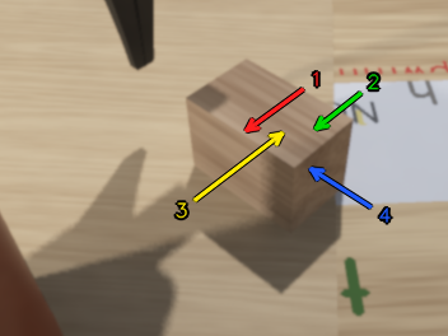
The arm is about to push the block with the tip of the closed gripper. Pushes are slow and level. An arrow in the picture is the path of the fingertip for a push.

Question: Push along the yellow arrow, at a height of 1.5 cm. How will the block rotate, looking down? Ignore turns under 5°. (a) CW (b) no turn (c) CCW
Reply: a
